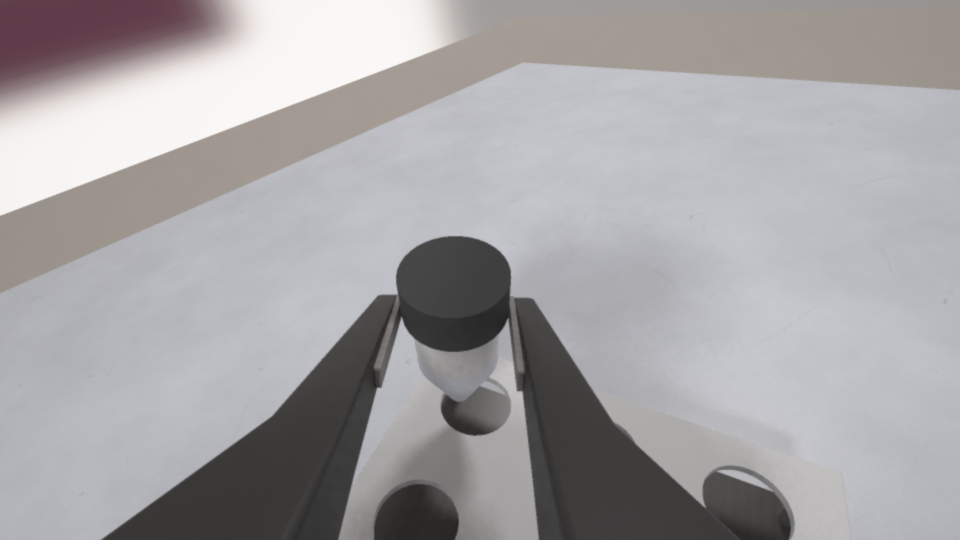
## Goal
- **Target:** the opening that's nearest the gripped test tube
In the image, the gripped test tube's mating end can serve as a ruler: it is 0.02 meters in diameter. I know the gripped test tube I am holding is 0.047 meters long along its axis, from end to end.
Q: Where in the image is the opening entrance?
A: [475, 403]
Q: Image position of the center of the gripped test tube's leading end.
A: [459, 393]
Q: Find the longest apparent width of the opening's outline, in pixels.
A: 71
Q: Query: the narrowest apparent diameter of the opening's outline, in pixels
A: 60
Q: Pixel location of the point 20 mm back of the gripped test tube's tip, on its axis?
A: [457, 350]
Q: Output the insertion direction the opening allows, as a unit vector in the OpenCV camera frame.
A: [0.01, 0.77, 0.64]
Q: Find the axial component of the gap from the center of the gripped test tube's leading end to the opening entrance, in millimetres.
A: 9.3
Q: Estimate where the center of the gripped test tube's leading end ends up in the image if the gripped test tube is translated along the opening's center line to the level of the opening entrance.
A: [460, 413]
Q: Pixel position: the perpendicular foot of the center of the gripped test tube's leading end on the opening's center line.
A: [475, 384]
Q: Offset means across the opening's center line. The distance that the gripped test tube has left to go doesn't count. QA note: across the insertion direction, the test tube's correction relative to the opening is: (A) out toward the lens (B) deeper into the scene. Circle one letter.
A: B
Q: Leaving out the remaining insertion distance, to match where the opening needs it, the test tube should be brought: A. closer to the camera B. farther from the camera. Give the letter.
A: B
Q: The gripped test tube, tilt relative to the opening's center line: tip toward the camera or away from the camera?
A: away
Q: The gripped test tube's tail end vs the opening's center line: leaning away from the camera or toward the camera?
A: toward
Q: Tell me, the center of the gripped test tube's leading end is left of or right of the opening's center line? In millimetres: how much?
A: 4.5 mm left
